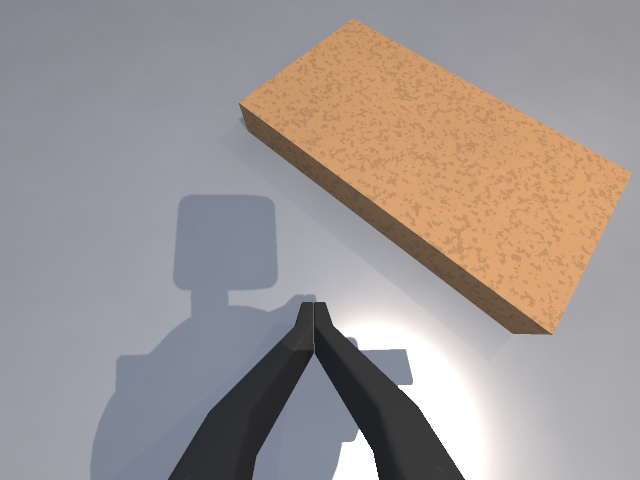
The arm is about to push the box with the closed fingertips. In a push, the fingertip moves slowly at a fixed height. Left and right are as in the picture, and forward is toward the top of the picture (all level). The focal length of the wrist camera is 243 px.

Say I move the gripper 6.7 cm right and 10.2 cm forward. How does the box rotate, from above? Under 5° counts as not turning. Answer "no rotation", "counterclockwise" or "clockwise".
no rotation

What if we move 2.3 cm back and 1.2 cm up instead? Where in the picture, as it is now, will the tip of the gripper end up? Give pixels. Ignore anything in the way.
[313, 381]

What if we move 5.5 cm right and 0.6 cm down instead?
[431, 316]

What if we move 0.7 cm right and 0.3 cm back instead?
[328, 323]

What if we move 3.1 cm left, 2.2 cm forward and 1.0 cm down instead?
[252, 271]
